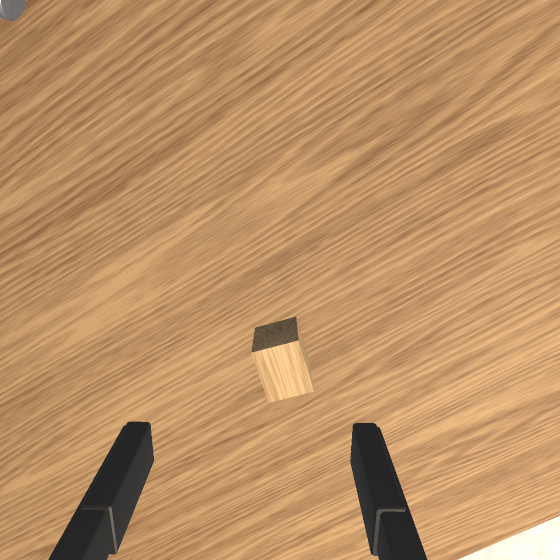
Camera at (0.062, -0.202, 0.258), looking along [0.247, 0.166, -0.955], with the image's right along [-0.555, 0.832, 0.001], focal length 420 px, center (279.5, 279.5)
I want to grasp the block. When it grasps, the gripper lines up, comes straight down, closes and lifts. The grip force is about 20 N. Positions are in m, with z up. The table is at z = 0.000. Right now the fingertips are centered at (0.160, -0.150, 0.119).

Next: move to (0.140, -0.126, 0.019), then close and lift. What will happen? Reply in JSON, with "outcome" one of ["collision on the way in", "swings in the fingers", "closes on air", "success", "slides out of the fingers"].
{"outcome": "success"}

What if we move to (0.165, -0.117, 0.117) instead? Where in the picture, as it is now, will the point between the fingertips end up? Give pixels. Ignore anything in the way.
(312, 485)

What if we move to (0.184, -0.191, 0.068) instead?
(164, 370)

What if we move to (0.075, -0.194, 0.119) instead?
(278, 198)

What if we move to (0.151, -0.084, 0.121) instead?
(398, 505)
